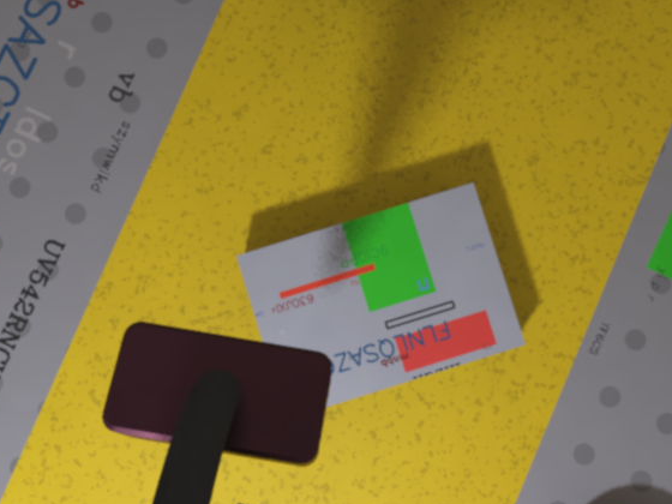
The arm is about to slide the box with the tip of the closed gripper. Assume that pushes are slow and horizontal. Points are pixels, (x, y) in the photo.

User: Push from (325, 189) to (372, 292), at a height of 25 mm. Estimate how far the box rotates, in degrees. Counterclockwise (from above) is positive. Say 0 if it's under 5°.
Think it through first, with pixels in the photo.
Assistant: In the photo, it goes mostly down.
The center of mass is at (379, 300).
The push's line passes through the center of mass.
Pushing down, through the center of mass, slides it with almost no turn.
Answer: 0
